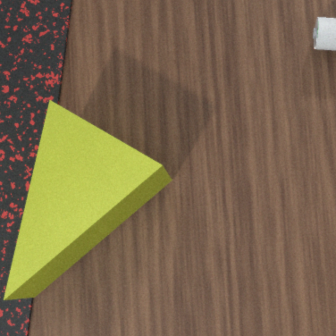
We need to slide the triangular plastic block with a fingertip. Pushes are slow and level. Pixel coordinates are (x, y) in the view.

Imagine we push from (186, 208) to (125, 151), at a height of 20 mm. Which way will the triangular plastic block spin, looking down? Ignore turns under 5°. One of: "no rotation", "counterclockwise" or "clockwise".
counterclockwise
